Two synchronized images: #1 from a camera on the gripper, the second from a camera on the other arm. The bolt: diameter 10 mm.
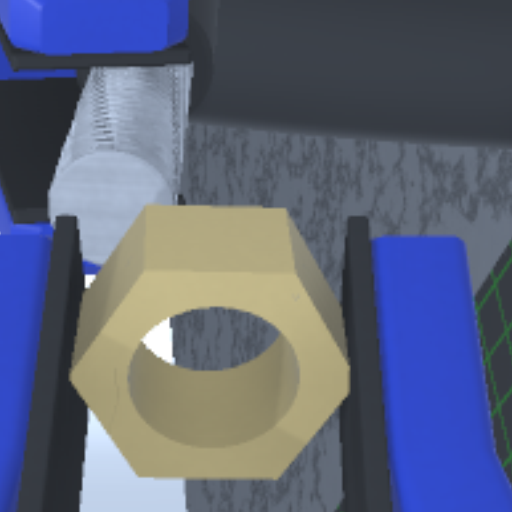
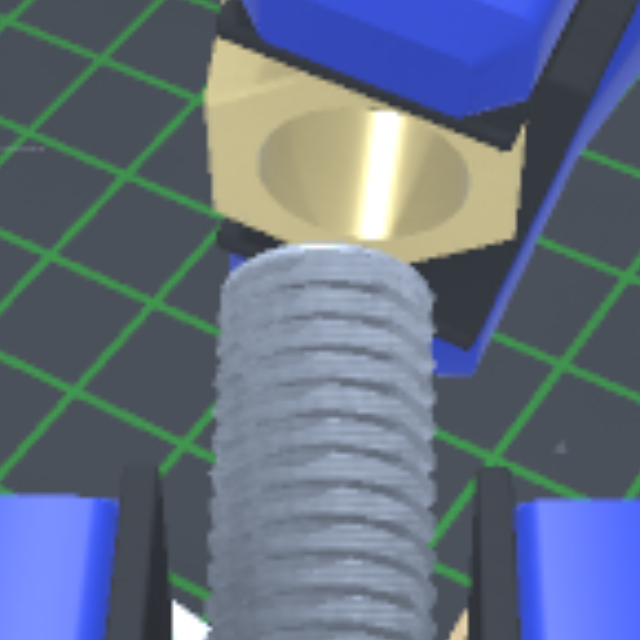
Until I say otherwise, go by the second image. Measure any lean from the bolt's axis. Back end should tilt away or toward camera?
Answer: toward
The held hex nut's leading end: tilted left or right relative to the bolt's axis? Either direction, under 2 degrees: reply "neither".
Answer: Left
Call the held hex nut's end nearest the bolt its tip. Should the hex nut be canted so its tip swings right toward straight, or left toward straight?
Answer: Right
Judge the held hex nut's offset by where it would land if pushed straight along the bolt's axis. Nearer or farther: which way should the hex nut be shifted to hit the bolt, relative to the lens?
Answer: Nearer
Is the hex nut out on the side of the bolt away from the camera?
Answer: Yes
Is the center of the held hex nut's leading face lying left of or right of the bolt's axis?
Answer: Right
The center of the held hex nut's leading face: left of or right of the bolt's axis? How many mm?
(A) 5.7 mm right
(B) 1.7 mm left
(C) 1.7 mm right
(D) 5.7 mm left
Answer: C
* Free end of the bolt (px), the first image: [111, 211]
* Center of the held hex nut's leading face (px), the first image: [210, 305]
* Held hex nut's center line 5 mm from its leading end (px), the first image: [212, 347]
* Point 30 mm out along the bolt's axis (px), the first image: [63, 424]
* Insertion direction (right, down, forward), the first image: [0.00, -0.37, 0.93]
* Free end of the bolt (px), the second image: [326, 294]
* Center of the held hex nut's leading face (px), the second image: [363, 175]
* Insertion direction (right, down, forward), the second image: [-0.01, 0.88, -0.48]
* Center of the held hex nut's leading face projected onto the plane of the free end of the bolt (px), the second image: [361, 377]
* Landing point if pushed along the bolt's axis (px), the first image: [213, 235]
